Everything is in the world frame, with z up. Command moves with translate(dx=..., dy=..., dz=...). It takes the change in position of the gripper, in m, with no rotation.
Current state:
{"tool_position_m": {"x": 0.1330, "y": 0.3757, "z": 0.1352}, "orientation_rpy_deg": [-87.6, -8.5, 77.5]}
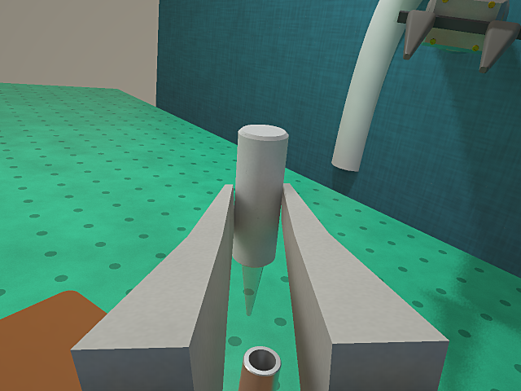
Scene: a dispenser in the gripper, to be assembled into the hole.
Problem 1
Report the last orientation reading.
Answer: [-87.6, -8.5, 77.5]

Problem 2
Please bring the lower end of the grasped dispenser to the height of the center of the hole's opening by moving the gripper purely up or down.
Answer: translate(dx=0.0000, dy=0.0000, dz=-0.0168)

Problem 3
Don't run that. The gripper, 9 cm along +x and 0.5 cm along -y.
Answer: translate(dx=0.0900, dy=-0.0050, dz=0.0000)
